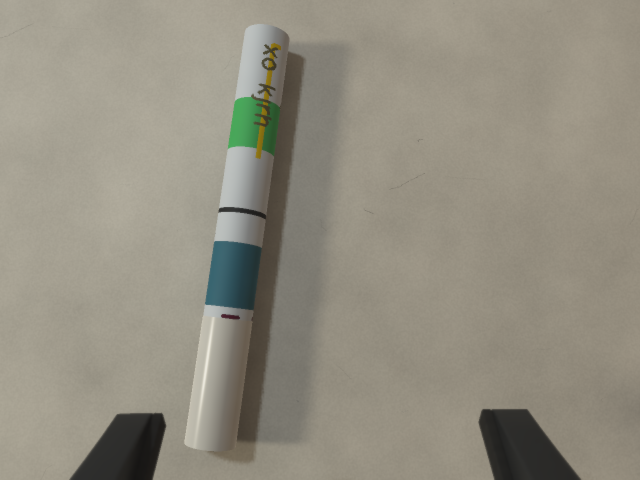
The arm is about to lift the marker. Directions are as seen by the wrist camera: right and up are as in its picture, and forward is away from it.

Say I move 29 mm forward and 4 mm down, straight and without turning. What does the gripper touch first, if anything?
Nothing
